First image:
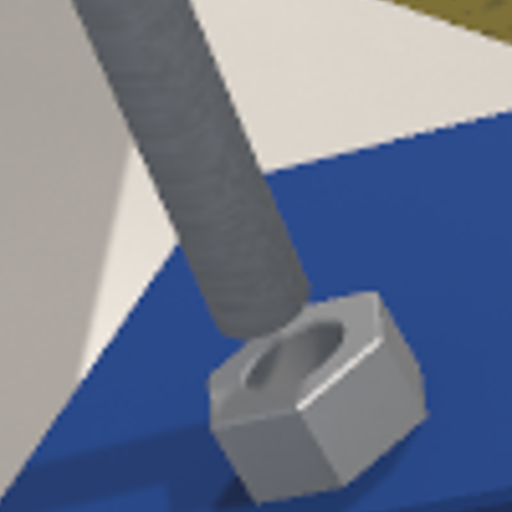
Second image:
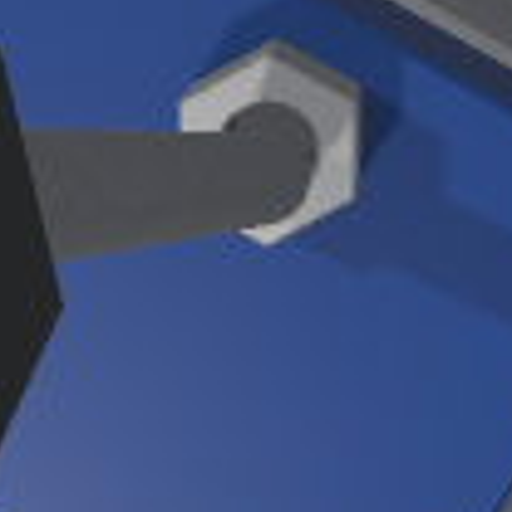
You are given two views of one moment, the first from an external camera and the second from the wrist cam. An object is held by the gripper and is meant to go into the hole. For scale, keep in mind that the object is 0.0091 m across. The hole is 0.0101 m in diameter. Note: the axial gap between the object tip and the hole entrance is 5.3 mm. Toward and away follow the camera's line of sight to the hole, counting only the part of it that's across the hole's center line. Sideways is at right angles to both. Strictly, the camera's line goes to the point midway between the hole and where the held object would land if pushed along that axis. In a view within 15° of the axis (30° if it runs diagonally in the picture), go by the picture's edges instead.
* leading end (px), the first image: [261, 303]
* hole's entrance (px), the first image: [292, 356]
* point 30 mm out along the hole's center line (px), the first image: [128, 79]
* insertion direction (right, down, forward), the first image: [0.48, 0.67, 0.56]
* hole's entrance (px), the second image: [267, 152]
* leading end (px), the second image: [264, 179]
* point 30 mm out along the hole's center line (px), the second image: [232, 238]
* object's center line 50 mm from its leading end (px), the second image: [93, 192]
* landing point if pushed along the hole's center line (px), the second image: [269, 165]
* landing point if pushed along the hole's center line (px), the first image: [289, 350]
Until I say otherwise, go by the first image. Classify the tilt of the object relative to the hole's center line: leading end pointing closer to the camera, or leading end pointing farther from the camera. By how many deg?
farther, 15 degrees
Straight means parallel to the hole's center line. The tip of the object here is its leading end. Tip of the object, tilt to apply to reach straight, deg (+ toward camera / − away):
15°
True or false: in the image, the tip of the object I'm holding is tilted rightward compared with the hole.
False
